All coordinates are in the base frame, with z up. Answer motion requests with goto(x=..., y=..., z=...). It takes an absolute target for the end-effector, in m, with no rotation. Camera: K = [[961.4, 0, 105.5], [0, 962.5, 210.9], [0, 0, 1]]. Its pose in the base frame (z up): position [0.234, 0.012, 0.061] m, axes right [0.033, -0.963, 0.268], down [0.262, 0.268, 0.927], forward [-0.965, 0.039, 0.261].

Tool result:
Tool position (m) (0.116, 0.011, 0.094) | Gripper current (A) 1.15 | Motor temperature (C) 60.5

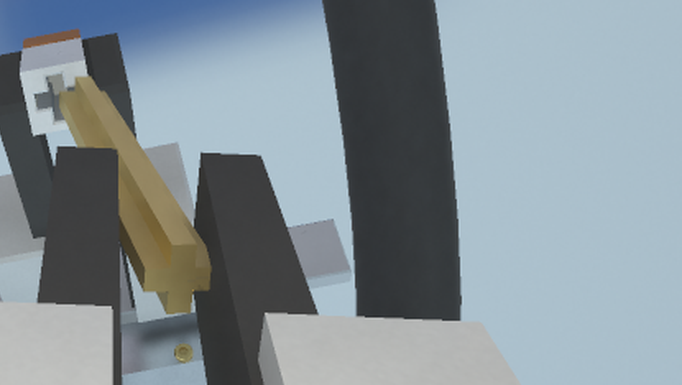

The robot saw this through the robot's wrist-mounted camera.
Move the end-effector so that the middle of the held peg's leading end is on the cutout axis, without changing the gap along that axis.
goto(x=0.116, y=0.015, z=0.093)
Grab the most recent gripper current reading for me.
1.15 A
